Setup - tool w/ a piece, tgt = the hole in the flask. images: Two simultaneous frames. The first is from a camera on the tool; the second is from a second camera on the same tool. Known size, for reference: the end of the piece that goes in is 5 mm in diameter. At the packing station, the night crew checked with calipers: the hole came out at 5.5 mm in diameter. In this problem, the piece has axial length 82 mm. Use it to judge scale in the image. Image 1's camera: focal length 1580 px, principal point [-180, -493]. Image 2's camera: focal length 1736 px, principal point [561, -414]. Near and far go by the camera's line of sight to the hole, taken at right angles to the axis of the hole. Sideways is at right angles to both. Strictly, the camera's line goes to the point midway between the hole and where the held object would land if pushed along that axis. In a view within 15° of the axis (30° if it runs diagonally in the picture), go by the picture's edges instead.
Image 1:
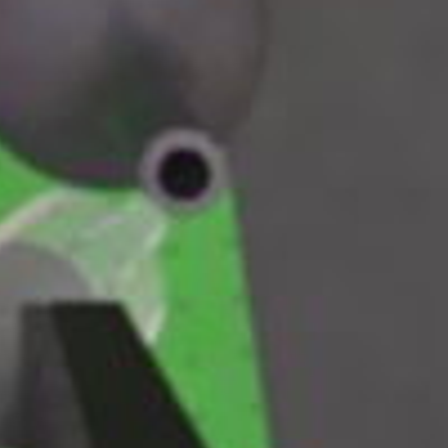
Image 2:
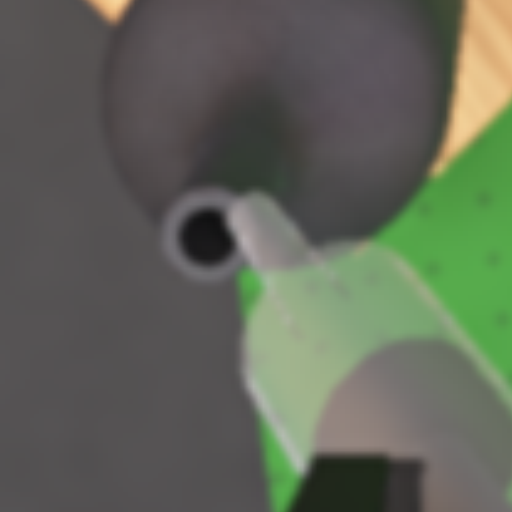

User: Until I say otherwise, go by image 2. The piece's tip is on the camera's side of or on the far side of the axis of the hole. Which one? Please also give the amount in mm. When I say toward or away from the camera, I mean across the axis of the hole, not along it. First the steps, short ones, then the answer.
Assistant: Image 2: tip at [251, 214], hole at [208, 237]
Image 1: tip at [146, 219], hole at [184, 174]
Let g be the gap along the axis, d the offset away from image 2's camera, and s the offset to the right in image 2
s ≈ 2.7 mm
In image 2 it looks -3.1 mm out along the axis: 0.39 g + 0.92 d - 0.02 s = -3.1
In image 1 it looks 2.0 mm out along the axis: 0.43 g - 0.56 d - 0.71 s = 2.0
Solving: g = 3.1 mm, d = -4.6 mm
Answer: camera's side, 4.6 mm

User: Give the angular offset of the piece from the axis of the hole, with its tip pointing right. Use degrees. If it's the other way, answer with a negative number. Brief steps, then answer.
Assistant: Tip at [251, 214]
30 mm back along its center line: [381, 399]
If it were straight, that would be at [185, 369]
The difference has a component of 193.9 px right
At about 13.83 px/mm, that's 193.9 / 13.83 = 14.0 mm
Its tail end leans asin(14.0 / 30) = 28° that way, so its tip points left
Answer: -28
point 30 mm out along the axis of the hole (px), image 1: [266, 331]
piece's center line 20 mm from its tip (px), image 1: [80, 280]
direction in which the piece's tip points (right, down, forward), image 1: [0.46, 0.13, 0.88]
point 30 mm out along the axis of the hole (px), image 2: [133, 393]
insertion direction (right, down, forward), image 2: [-0.02, -0.01, 1.00]
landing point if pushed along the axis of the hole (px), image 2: [256, 202]
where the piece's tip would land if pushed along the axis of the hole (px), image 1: [140, 205]
